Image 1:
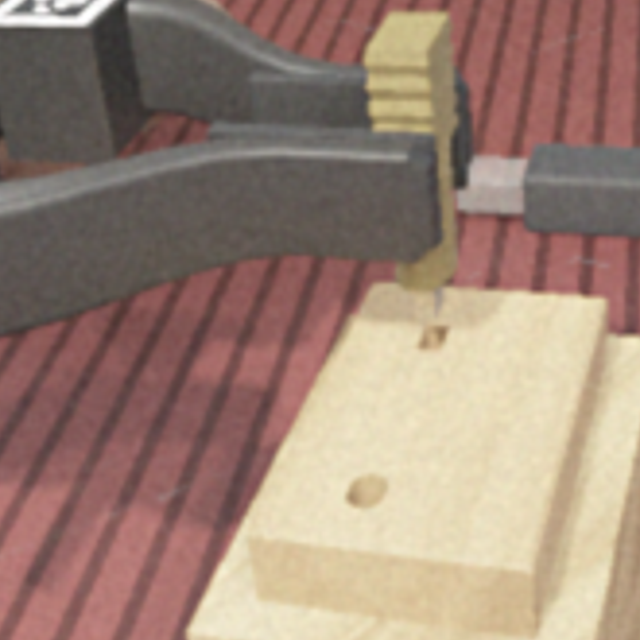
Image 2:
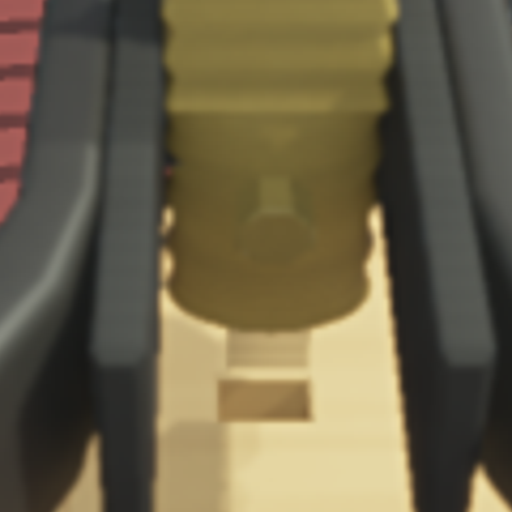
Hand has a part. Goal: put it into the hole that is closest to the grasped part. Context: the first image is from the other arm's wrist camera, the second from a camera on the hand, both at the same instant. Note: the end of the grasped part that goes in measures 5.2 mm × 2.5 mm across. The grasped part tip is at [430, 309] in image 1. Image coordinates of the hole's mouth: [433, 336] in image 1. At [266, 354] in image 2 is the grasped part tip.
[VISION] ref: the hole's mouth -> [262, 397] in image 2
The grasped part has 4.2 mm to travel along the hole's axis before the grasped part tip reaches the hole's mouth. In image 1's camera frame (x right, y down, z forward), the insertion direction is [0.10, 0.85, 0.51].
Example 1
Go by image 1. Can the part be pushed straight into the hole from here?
Yes. It's lined up and straight, so push it straight in.

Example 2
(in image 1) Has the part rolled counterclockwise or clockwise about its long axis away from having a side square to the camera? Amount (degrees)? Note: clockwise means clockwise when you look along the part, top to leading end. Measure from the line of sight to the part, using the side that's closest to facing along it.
Unclear from this view: probably between 21 degrees clockwise and 20 degrees counterclockwise. A closer look or another angle would help.

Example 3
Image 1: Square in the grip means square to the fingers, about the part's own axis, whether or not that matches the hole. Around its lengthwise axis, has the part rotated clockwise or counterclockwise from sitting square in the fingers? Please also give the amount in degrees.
0 degrees
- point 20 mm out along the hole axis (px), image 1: [422, 201]
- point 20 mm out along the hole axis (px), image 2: [268, 175]
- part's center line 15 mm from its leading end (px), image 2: [271, 185]
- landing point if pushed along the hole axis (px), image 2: [265, 397]
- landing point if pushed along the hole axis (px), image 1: [433, 337]

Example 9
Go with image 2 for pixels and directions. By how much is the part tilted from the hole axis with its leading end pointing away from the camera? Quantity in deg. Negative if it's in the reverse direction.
0
